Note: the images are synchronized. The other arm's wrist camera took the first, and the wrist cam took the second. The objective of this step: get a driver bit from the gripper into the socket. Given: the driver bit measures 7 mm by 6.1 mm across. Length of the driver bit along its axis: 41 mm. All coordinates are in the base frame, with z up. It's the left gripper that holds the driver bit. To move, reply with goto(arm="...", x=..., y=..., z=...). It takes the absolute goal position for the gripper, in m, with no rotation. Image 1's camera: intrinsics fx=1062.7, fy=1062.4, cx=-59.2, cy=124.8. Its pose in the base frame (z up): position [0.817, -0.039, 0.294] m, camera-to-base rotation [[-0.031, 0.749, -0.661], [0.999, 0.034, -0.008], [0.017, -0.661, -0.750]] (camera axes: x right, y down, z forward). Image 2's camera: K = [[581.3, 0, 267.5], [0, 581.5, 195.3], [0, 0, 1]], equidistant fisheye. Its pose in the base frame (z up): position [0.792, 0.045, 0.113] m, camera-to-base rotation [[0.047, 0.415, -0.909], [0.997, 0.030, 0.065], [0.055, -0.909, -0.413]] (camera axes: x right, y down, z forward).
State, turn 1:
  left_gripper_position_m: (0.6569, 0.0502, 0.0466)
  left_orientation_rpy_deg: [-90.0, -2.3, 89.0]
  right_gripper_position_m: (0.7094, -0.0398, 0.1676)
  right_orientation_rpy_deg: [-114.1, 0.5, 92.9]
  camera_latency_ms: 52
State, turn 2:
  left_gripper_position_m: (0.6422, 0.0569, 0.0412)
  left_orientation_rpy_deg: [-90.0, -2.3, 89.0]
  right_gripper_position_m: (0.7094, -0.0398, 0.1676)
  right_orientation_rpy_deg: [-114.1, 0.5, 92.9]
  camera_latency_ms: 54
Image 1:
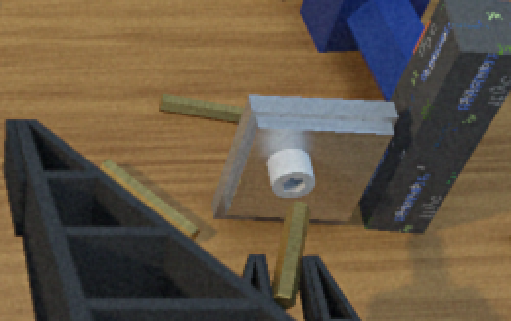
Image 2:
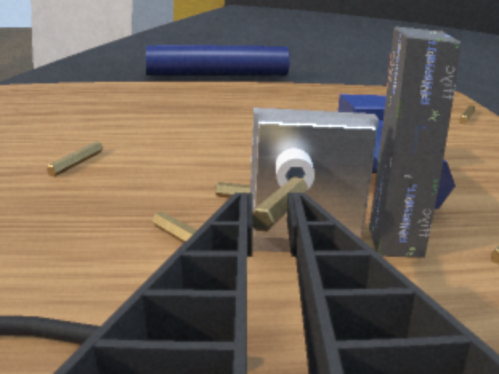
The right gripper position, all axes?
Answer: (0.7094, -0.0398, 0.1676)
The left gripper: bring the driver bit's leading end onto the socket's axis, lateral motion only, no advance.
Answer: goto(arm="left", x=0.6422, y=0.0567, z=0.0412)
